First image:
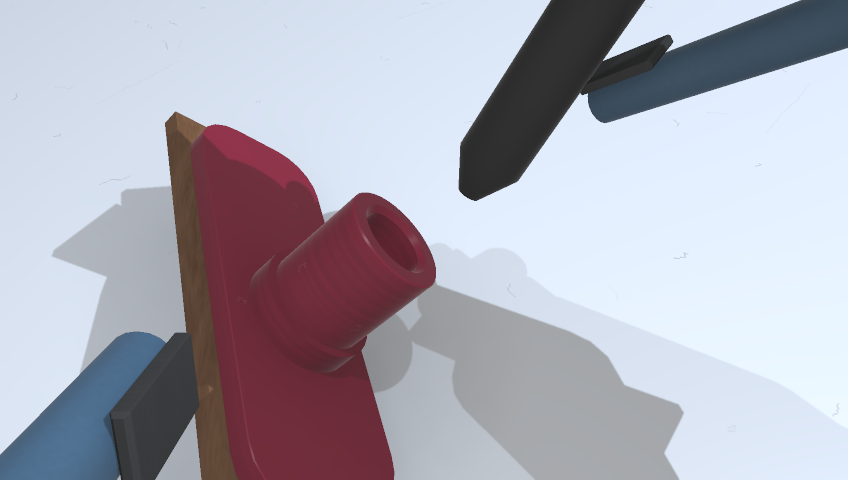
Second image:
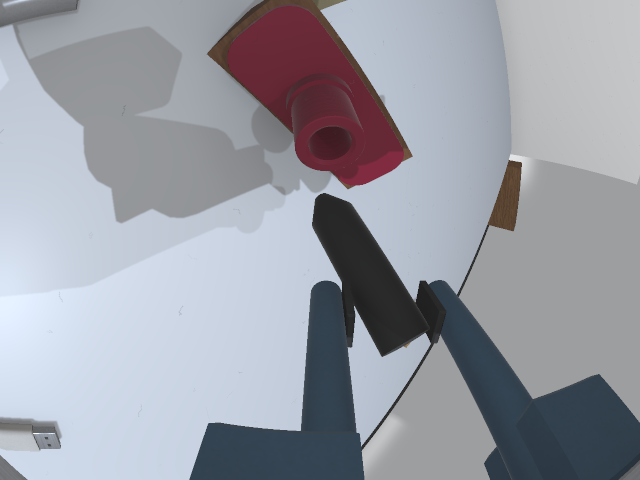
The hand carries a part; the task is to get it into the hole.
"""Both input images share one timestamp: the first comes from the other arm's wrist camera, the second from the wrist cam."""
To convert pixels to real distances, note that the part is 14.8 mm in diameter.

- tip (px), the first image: (468, 193)
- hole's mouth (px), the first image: (397, 238)
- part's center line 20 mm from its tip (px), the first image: (518, 118)
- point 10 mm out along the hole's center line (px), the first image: (431, 210)
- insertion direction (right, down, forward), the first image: [-0.73, 0.58, 0.37]
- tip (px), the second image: (321, 198)
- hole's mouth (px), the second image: (330, 146)
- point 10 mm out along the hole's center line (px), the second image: (335, 165)
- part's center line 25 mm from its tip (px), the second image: (356, 257)
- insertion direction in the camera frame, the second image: [-0.13, -0.84, 0.53]
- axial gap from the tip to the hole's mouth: 15.1 mm
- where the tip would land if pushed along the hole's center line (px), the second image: (316, 168)
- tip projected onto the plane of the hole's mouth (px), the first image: (419, 233)
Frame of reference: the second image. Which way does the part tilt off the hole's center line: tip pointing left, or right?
left
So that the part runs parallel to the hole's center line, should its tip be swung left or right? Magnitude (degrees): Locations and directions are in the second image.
17 degrees right
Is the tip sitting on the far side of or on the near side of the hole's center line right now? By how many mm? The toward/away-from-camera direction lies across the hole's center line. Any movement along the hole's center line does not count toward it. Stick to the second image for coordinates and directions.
9.3 mm to the far side
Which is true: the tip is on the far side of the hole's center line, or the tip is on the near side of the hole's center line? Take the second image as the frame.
far side
